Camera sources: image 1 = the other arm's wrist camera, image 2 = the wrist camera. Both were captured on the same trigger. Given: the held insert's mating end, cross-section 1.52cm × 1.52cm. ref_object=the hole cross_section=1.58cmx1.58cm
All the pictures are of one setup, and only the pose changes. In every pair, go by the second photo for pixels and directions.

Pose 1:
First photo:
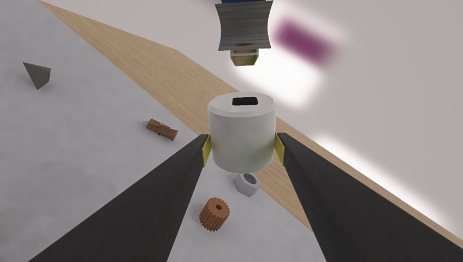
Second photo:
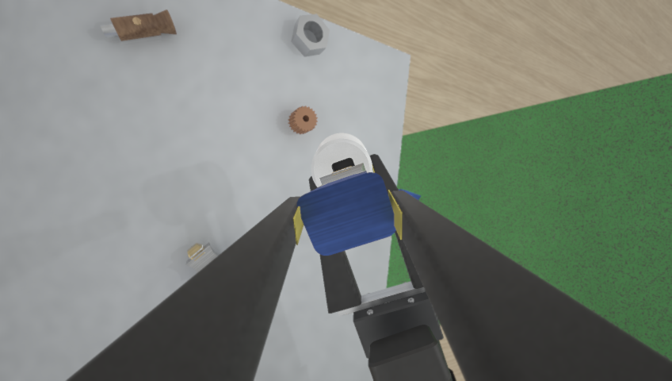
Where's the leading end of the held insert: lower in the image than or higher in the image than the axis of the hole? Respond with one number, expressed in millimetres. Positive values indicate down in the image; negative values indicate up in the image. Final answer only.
0.1
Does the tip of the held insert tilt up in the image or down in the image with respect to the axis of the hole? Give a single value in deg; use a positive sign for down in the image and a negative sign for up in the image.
0
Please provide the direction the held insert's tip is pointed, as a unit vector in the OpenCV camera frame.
[0.02, -0.30, 0.95]

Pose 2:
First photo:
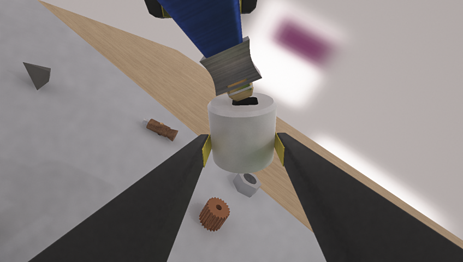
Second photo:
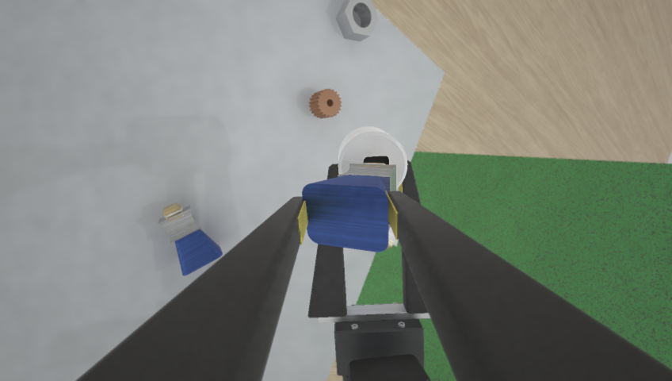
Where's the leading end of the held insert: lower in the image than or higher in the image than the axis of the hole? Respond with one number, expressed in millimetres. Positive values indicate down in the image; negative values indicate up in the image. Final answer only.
1.5
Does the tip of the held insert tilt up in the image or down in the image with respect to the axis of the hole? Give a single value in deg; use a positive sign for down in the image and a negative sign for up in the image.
-6
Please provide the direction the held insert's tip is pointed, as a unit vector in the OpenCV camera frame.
[0.35, -0.38, 0.86]

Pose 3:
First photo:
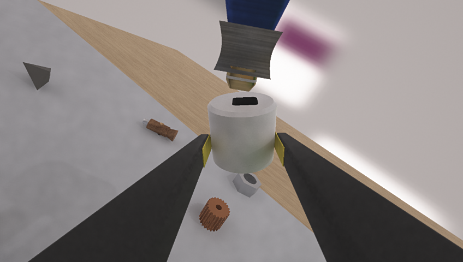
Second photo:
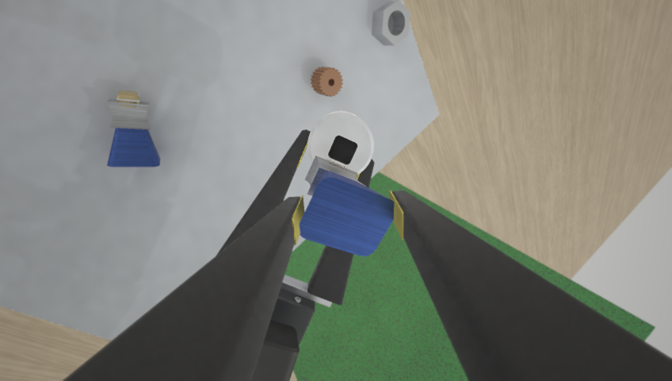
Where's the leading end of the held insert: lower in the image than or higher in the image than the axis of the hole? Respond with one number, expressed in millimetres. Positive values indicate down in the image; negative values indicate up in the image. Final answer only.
11.1
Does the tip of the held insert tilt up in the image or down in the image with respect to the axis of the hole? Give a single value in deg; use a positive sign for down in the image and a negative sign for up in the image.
-7
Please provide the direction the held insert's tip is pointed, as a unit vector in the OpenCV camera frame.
[-0.15, -0.40, 0.90]

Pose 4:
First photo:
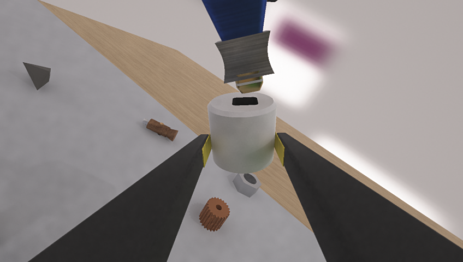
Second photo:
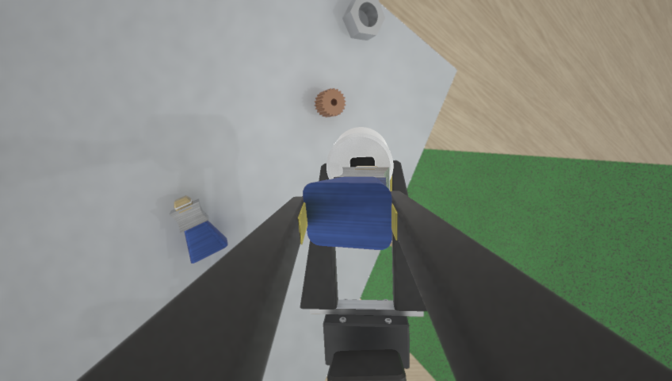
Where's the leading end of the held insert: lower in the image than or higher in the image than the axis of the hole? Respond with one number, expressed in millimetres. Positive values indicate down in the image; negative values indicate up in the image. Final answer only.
2.4
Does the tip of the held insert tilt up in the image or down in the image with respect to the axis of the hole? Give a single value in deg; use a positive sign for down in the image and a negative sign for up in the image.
-2
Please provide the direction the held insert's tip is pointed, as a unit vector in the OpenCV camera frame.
[0.26, -0.33, 0.91]

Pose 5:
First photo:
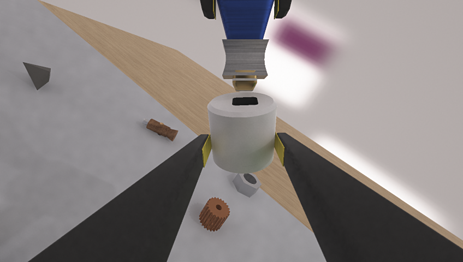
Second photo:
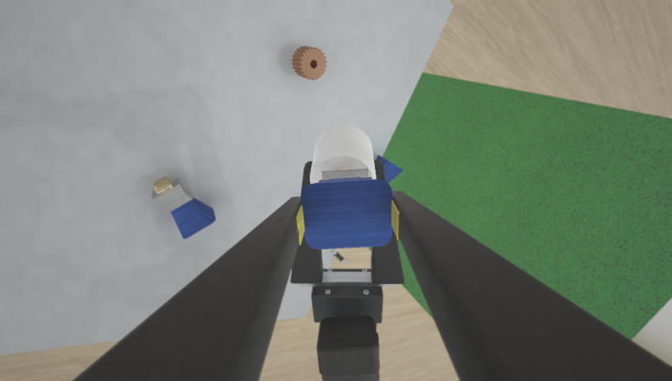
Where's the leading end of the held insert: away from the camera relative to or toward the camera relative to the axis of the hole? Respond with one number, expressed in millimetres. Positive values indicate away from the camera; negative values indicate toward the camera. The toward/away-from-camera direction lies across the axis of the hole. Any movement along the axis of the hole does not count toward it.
-6.7
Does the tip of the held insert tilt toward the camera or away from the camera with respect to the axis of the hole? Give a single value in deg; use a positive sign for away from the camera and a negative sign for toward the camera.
20
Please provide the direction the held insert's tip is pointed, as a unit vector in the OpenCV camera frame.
[0.02, -0.30, 0.95]

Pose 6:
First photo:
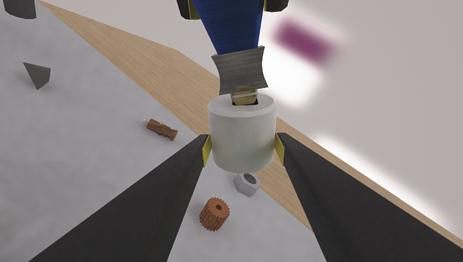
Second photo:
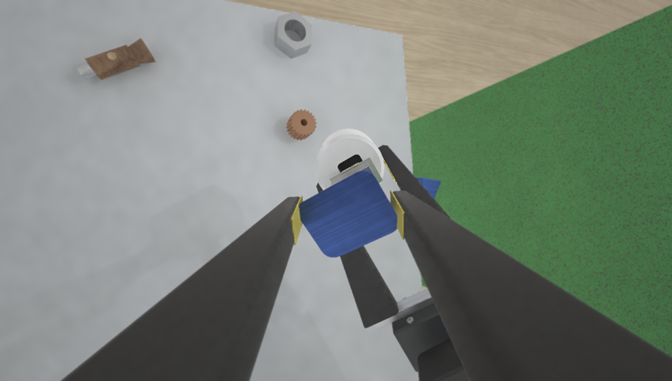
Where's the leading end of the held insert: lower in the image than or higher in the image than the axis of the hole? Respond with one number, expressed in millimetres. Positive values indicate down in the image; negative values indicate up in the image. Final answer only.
3.4
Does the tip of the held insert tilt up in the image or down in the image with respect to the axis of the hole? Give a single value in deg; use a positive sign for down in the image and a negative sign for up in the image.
-3
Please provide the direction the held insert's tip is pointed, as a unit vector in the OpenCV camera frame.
[0.14, -0.34, 0.93]
